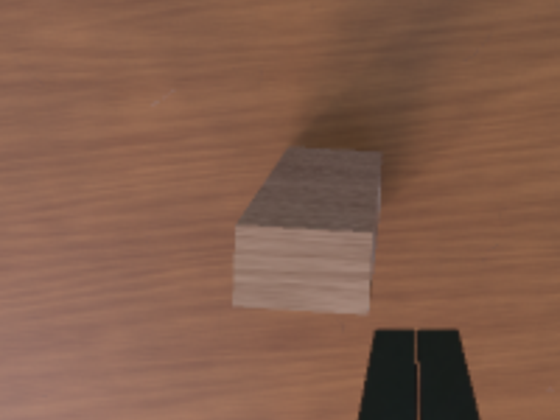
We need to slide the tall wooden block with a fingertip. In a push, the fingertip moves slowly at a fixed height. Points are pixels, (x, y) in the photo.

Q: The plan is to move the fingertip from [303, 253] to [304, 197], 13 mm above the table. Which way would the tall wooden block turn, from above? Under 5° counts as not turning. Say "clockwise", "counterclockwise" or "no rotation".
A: clockwise
